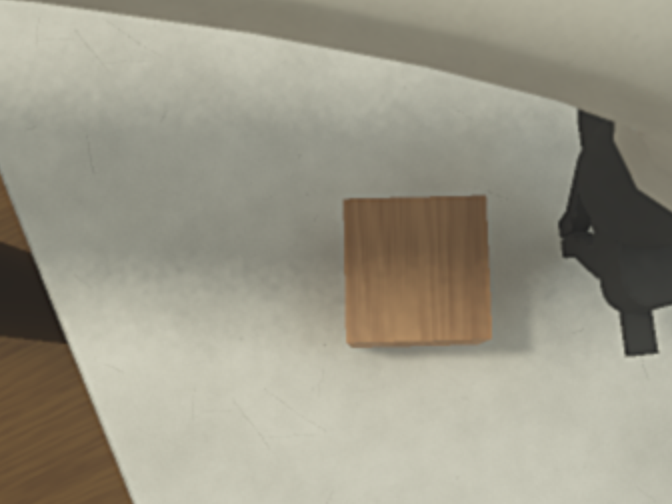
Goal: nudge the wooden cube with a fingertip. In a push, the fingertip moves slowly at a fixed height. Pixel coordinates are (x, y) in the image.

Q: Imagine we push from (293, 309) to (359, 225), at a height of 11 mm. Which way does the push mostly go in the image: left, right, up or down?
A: up

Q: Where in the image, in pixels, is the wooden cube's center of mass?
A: (414, 276)

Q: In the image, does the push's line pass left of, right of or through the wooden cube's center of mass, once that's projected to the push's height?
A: Left of it

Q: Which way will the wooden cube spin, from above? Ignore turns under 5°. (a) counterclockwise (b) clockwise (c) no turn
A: b
